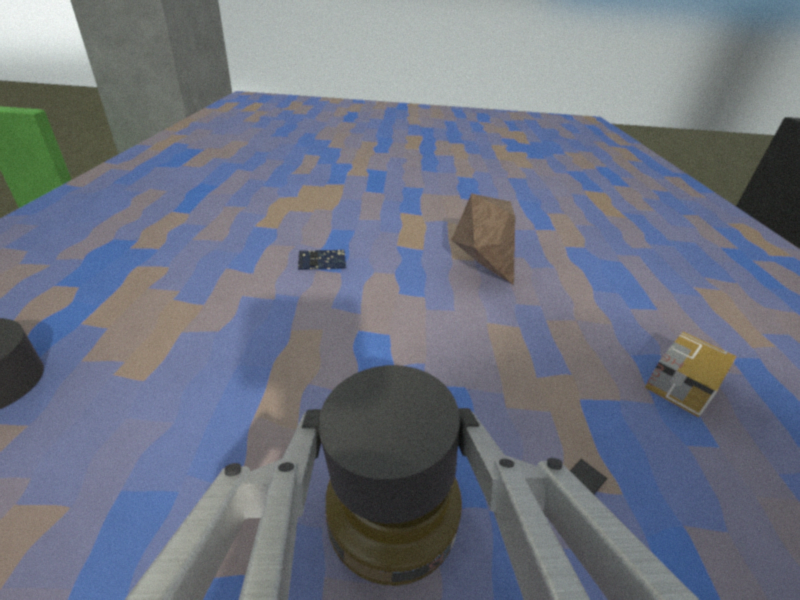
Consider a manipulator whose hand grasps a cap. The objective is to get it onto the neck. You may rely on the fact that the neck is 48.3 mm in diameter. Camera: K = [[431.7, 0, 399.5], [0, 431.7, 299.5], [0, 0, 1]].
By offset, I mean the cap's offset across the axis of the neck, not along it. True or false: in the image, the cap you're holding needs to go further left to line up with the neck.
False
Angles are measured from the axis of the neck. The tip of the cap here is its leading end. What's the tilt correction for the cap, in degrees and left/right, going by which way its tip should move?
6° left
